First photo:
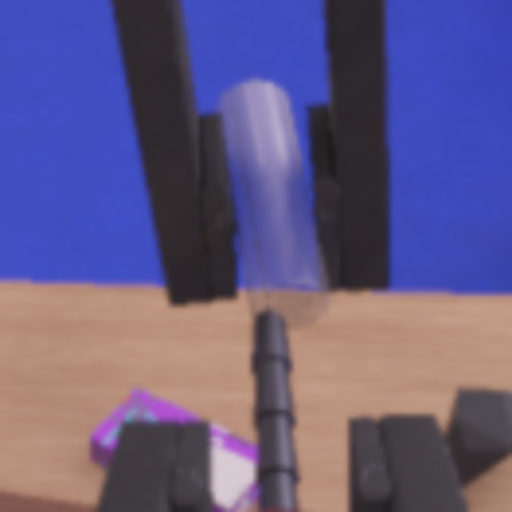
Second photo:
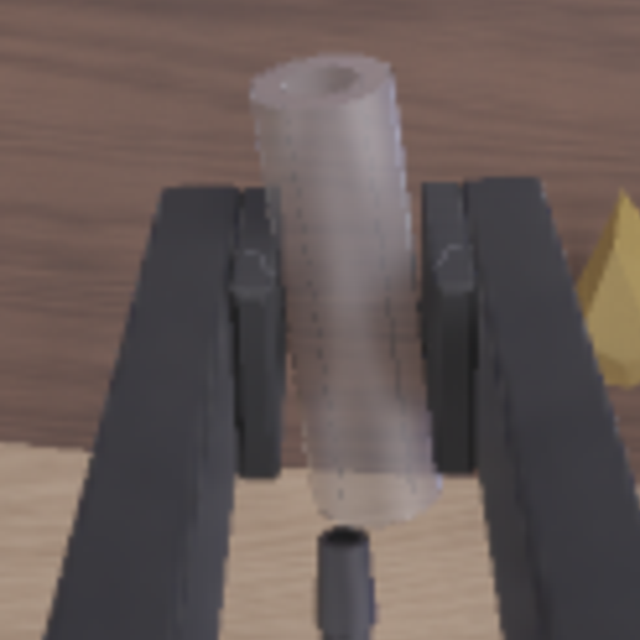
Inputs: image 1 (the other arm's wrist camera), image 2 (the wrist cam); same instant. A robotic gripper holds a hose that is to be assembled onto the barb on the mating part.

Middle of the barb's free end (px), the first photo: [269, 321]
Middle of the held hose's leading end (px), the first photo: [290, 307]
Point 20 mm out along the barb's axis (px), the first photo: [262, 185]
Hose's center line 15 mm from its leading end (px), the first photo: [269, 195]
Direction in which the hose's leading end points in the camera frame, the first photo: [0.13, 0.76, -0.64]
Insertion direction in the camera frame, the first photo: [0.02, 0.68, -0.73]
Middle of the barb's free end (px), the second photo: [343, 537]
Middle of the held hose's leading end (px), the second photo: [377, 493]
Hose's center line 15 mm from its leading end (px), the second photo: [349, 287]
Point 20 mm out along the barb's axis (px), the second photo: [335, 242]
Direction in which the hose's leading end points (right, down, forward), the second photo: [0.14, 0.95, 0.27]
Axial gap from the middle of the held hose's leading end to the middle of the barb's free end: 2.6 mm
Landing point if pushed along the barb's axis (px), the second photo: [378, 528]
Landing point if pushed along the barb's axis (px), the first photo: [292, 326]

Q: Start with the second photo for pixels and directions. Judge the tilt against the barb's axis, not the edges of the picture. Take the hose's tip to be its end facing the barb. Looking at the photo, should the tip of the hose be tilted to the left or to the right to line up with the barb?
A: To the left.

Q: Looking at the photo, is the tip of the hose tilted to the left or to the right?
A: To the right.

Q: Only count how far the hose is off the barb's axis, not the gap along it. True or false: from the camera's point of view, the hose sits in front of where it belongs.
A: False

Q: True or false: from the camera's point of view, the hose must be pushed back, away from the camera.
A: False

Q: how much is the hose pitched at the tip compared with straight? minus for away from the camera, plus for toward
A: -7°

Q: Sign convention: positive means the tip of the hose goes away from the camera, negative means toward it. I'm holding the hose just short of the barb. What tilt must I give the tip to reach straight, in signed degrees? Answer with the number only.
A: -7
